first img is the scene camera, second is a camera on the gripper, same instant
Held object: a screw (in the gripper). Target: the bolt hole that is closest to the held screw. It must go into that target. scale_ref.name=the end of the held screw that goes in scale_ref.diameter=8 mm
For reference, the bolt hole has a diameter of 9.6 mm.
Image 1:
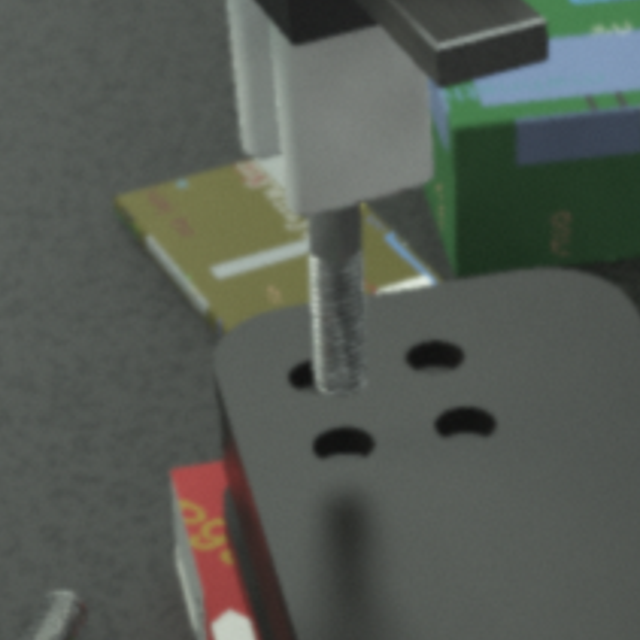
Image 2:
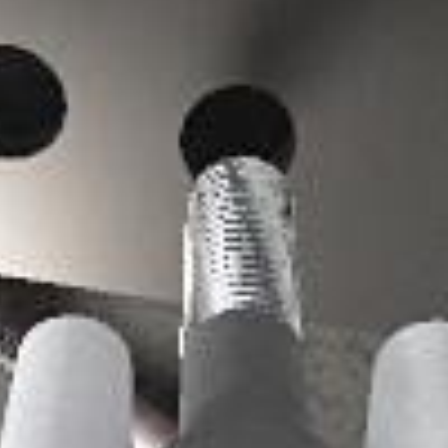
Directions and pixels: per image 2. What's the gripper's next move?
It's lined up and straight, so slide it straight in.
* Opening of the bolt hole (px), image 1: [343, 445]
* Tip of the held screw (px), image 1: [341, 382]
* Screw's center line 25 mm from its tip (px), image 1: [335, 237]
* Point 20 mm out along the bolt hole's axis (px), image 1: [339, 332]
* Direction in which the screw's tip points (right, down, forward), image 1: [0.01, 0.91, 0.42]
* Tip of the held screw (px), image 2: [240, 202]
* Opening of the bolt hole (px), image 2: [238, 142]
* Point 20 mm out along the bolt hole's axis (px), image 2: [240, 255]
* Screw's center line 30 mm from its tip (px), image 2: [245, 422]
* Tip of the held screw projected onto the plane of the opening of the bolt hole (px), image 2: [238, 142]
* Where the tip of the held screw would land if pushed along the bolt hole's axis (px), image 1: [343, 445]
